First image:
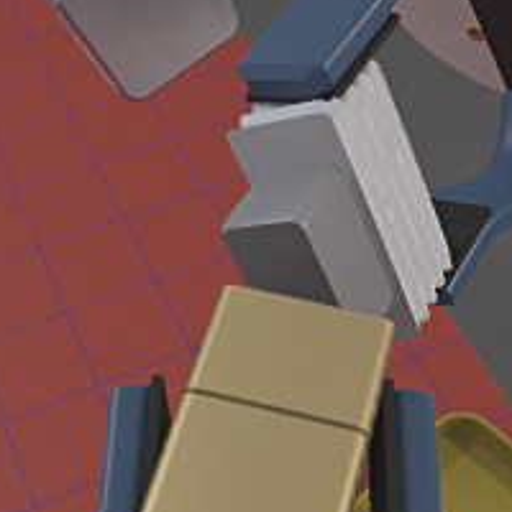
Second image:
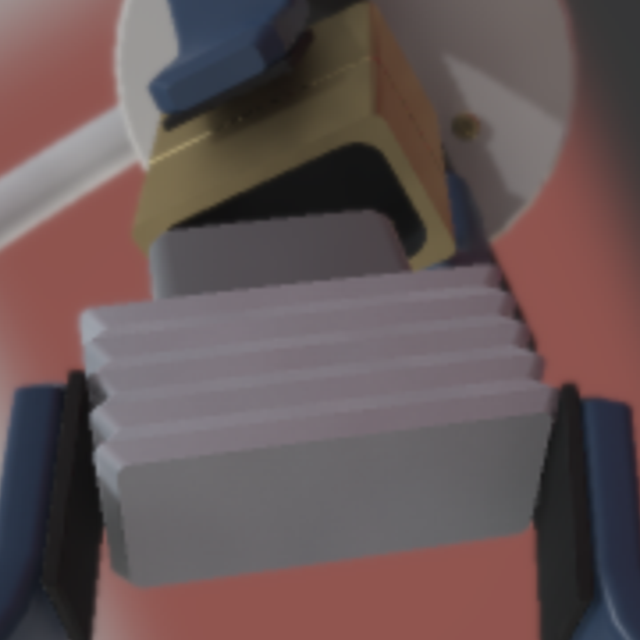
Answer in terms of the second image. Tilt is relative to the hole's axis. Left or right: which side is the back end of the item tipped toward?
Right

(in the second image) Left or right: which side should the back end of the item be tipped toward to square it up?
Left

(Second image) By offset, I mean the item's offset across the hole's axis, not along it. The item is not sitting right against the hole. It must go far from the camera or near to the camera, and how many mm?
Far from the camera, by 4.0 mm.

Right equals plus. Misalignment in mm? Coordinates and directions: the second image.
-2.4 mm

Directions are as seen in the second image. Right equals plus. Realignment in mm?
2.4 mm

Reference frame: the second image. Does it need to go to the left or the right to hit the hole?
right

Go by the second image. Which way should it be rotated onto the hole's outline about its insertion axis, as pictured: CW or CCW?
CCW

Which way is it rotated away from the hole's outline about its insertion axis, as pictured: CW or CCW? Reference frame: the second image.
CW

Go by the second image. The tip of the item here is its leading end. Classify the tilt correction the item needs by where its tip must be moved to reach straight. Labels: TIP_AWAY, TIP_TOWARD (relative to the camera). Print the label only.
TIP_AWAY

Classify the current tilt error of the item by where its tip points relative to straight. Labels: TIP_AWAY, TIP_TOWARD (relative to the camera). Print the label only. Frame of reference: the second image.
TIP_TOWARD

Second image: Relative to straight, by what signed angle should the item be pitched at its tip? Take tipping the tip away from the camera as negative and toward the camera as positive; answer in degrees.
-3°
